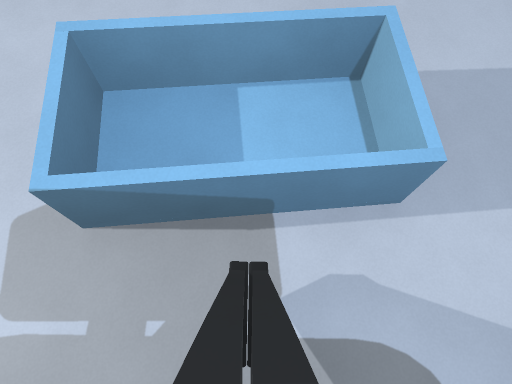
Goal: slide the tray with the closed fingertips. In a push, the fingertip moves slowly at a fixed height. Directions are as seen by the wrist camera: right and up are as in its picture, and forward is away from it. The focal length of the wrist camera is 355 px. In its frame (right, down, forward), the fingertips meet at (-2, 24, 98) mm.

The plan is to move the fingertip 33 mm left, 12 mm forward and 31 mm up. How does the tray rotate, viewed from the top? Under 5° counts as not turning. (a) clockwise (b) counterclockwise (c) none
a

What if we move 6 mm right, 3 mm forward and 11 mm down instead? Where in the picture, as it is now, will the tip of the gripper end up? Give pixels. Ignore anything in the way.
(270, 315)

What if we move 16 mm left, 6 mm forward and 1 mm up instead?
(194, 273)

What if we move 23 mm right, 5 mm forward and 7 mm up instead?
(327, 253)
